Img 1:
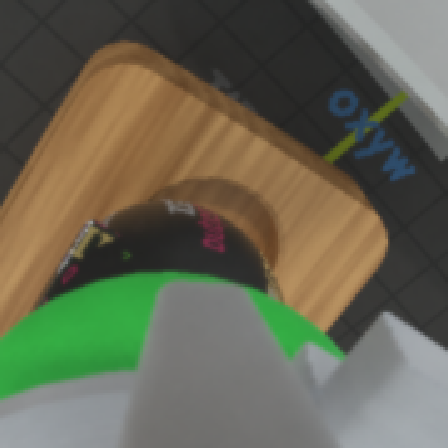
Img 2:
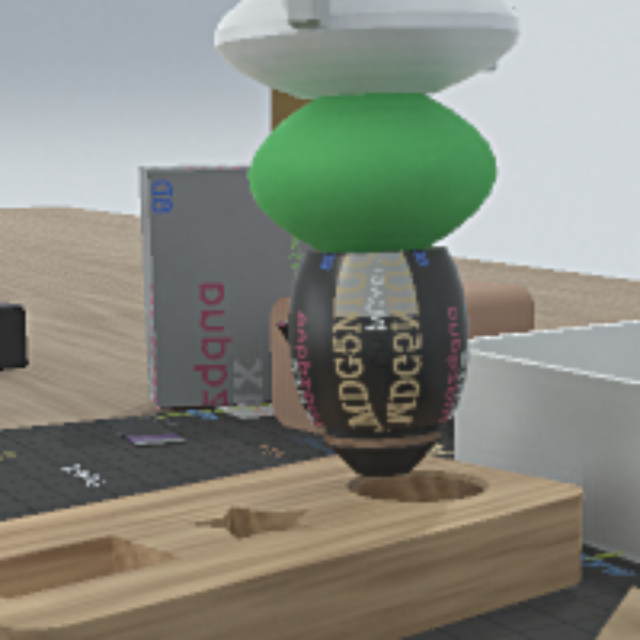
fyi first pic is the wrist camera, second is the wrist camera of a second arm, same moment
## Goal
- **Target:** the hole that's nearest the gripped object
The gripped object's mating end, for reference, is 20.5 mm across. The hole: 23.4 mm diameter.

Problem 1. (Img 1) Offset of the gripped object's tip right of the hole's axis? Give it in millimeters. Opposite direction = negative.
-6

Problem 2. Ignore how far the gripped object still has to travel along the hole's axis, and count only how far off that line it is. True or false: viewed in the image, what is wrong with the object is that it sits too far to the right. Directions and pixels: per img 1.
False

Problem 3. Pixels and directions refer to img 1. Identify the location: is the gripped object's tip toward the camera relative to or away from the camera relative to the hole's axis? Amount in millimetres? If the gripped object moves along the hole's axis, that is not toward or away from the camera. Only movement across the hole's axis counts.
1 mm toward

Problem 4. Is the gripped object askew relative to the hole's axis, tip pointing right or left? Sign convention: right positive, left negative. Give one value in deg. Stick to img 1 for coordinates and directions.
2.2

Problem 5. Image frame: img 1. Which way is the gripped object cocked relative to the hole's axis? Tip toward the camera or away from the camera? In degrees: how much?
2.2 degrees away
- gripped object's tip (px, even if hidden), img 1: (165, 257)
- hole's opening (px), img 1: (205, 254)
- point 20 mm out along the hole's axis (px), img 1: (217, 319)
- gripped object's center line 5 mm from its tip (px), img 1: (165, 271)
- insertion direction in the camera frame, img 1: [-0.04, -0.53, 0.85]
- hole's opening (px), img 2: (417, 485)
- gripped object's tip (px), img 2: (383, 471)
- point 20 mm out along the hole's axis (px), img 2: (418, 372)
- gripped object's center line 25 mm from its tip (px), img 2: (378, 330)
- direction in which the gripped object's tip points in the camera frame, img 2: [0.04, 0.97, 0.25]
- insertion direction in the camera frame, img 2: [0.01, 0.96, 0.29]
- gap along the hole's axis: 2 mm
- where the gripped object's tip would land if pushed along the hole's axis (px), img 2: (384, 483)
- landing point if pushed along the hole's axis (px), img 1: (164, 251)

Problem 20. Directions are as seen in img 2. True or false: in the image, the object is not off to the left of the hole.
False

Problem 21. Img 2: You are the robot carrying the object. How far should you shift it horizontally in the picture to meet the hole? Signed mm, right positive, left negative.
+6 mm
